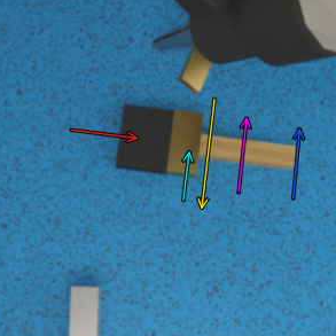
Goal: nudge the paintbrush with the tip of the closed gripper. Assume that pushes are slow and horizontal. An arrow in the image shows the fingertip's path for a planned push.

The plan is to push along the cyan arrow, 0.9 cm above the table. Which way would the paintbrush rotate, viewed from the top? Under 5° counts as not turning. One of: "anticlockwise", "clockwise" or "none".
none
